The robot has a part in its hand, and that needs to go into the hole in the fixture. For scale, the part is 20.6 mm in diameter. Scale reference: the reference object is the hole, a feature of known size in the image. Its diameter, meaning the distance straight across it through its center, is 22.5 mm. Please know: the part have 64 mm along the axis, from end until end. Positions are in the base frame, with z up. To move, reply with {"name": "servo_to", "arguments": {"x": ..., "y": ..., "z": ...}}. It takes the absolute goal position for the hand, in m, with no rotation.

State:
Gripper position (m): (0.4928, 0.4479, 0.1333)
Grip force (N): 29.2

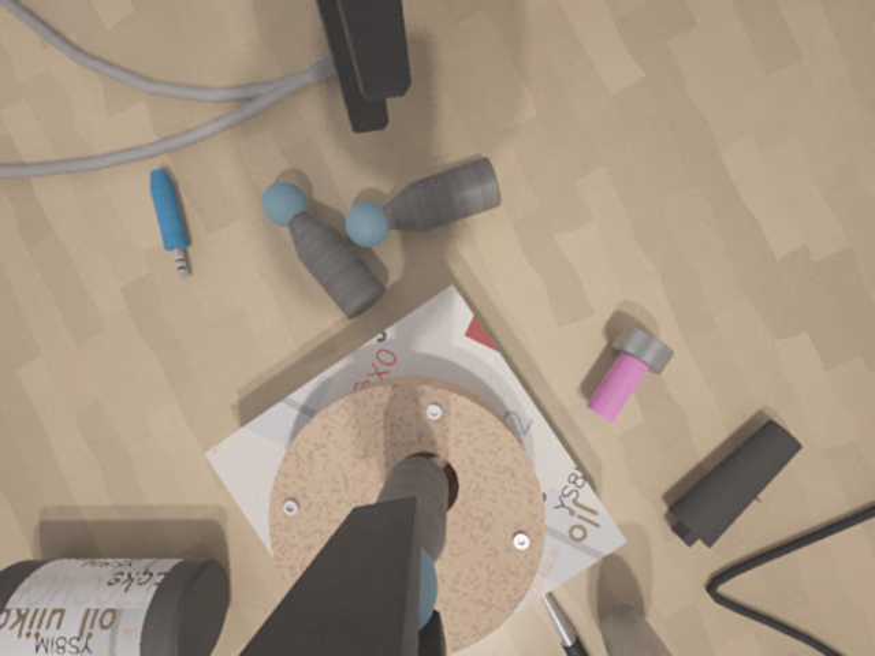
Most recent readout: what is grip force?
29.2 N
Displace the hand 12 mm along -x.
{"name": "servo_to", "arguments": {"x": 0.4808, "y": 0.4479, "z": 0.1333}}
